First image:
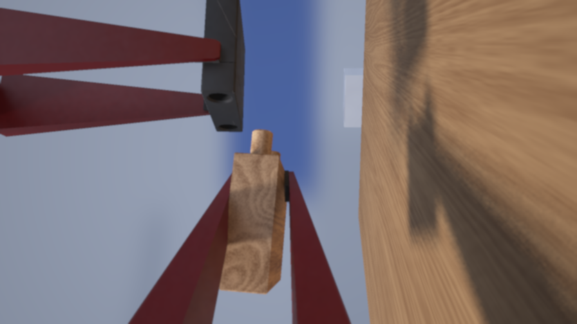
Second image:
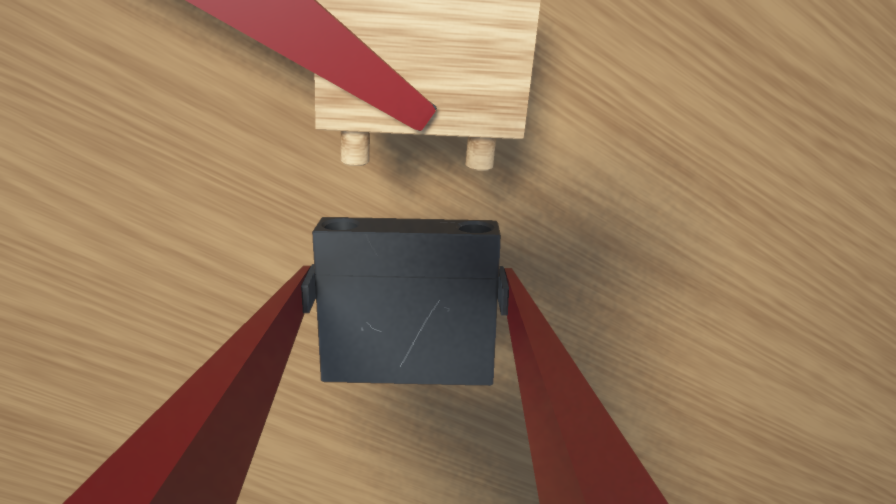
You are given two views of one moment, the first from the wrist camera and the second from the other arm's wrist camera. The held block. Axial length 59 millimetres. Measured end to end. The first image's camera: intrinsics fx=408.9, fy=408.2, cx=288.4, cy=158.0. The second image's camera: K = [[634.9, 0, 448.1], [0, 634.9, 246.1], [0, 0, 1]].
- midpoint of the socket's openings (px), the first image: (224, 114)
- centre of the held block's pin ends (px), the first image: (268, 143)
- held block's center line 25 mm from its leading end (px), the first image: (262, 200)
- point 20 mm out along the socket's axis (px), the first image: (222, 159)
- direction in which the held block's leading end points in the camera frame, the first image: [0.08, -0.98, 0.20]
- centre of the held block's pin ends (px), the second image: (417, 164)
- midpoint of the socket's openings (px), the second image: (407, 225)
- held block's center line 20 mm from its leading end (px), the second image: (421, 95)
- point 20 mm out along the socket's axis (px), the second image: (407, 151)
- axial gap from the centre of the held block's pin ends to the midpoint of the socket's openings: 12 mm
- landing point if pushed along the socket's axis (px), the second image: (417, 205)
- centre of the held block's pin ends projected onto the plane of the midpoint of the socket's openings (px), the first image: (268, 116)
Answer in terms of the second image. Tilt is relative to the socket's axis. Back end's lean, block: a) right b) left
a
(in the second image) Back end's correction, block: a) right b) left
b
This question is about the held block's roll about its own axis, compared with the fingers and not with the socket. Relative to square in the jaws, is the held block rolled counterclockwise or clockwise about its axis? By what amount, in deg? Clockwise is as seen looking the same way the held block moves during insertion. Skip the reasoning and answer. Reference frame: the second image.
5° counterclockwise
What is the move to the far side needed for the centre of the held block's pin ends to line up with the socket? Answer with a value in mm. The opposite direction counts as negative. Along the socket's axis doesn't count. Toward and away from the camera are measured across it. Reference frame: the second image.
-19
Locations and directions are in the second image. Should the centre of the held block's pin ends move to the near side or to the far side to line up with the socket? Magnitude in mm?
19 mm to the near side
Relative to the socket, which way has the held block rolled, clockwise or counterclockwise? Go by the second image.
counterclockwise
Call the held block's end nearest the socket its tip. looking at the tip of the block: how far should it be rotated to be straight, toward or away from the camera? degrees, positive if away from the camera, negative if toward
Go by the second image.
-5°
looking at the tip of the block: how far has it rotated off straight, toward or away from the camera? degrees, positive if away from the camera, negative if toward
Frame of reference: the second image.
+5°
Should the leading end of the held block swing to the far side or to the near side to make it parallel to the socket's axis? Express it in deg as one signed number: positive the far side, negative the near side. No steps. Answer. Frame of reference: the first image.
3
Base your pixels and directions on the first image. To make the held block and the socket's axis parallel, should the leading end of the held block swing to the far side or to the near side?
far side
